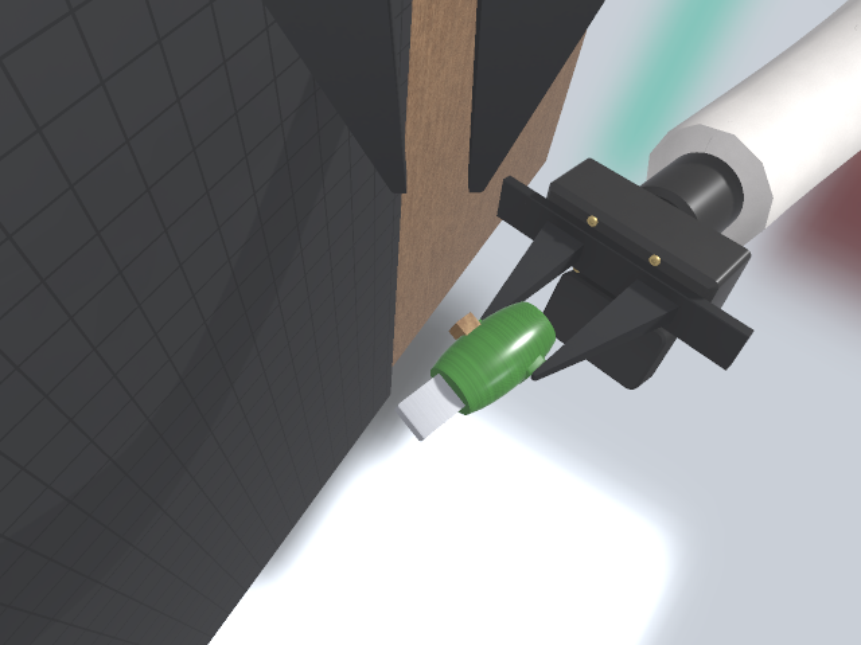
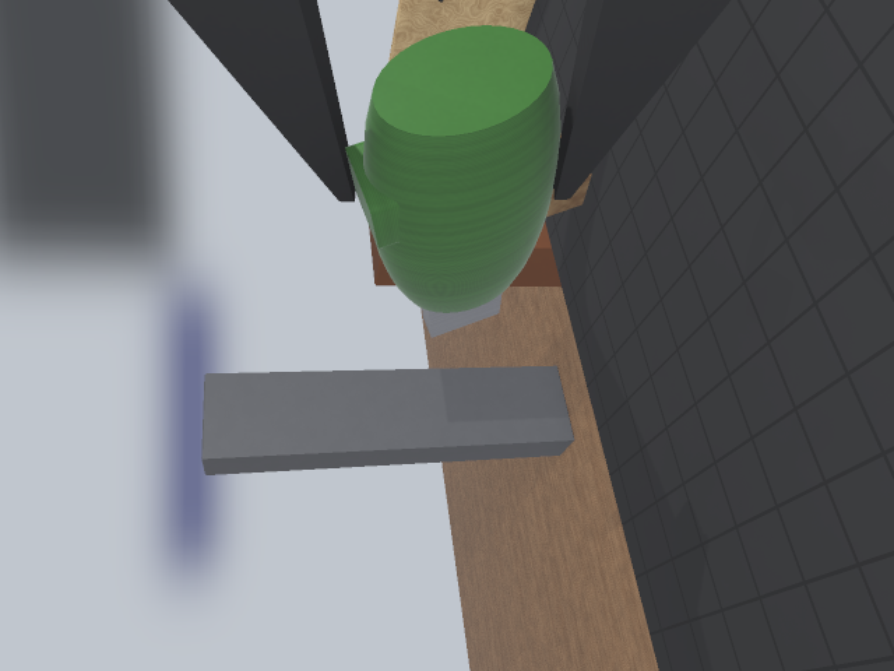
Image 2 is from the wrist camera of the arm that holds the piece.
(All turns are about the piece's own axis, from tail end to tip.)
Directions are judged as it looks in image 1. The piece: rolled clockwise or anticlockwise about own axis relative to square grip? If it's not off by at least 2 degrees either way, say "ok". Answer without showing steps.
Clockwise
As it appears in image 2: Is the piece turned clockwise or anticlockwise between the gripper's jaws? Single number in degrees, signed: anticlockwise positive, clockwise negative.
+21
